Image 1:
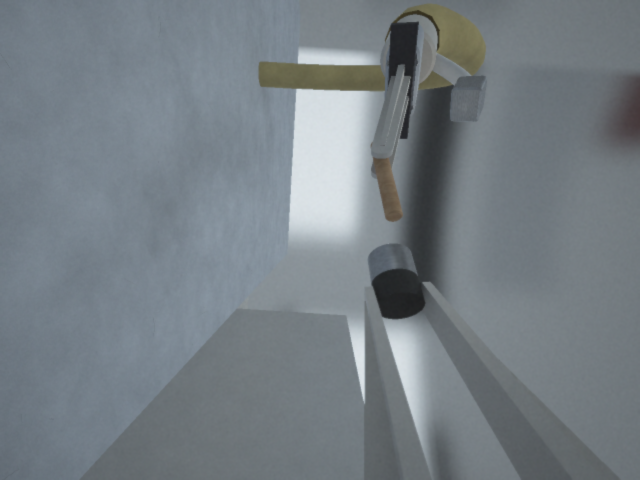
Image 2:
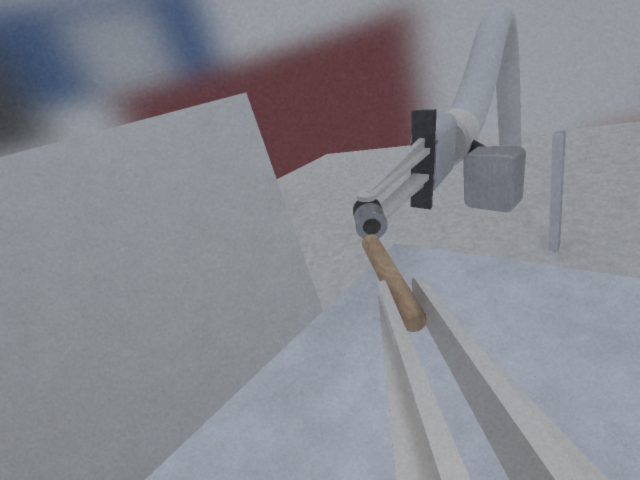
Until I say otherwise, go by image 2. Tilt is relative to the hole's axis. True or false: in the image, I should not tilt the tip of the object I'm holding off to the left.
True
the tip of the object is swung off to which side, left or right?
left
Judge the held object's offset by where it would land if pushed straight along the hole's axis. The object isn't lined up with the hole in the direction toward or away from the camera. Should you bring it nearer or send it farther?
Farther
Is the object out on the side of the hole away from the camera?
No
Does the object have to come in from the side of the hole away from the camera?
No
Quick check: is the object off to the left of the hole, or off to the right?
It's off to the left.
